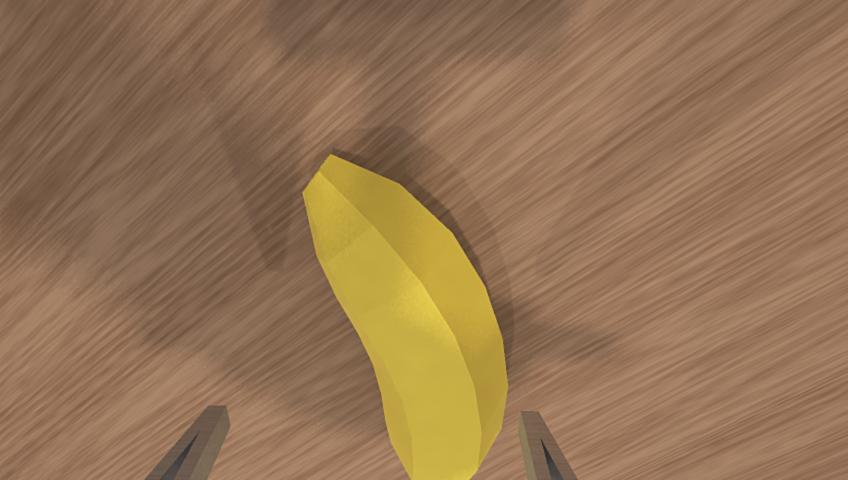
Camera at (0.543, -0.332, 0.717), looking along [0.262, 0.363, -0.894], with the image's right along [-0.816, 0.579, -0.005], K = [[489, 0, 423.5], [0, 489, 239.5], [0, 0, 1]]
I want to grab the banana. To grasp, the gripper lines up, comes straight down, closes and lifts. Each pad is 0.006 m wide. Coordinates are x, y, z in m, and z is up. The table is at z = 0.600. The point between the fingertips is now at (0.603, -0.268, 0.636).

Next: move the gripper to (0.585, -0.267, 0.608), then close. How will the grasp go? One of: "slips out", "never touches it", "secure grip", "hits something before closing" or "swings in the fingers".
secure grip

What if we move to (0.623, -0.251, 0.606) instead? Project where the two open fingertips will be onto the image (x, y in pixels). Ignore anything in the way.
(258, 402) and (474, 406)
